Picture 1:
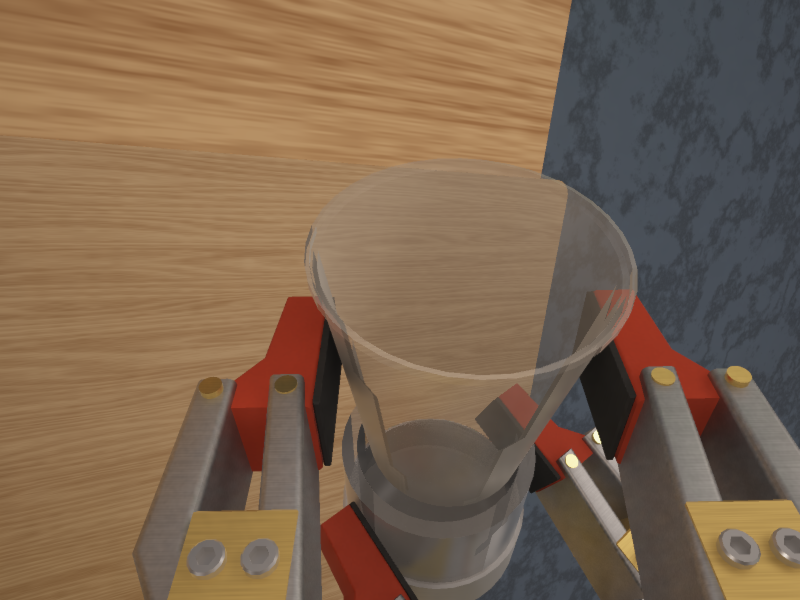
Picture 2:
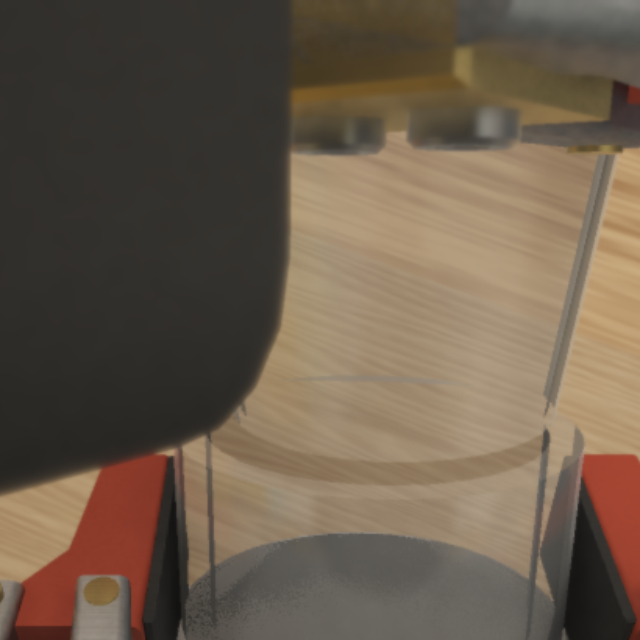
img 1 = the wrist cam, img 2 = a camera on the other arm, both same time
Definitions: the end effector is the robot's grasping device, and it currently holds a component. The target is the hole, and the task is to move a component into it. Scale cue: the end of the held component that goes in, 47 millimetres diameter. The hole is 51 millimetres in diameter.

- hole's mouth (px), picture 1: (438, 442)
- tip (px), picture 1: (445, 433)
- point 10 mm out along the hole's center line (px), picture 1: (440, 424)
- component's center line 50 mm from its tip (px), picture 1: (458, 327)
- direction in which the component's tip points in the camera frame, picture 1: [-0.02, 0.70, 0.71]
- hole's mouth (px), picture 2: (374, 424)
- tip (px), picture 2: (391, 404)
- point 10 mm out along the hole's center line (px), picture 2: (376, 359)
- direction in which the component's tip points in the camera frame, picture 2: [0.03, 0.93, 0.37]
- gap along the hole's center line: 0.32 cm
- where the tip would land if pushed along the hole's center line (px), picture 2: (390, 424)
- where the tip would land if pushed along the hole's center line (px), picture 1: (444, 439)

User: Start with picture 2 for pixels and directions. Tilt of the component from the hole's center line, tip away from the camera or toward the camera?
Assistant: away

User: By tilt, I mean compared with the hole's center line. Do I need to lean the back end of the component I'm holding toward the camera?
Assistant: No.

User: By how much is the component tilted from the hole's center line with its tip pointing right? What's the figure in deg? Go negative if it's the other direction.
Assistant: 1

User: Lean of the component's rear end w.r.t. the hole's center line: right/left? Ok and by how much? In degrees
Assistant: left, 1°

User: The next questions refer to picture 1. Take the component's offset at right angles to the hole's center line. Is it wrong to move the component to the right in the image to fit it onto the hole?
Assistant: Yes
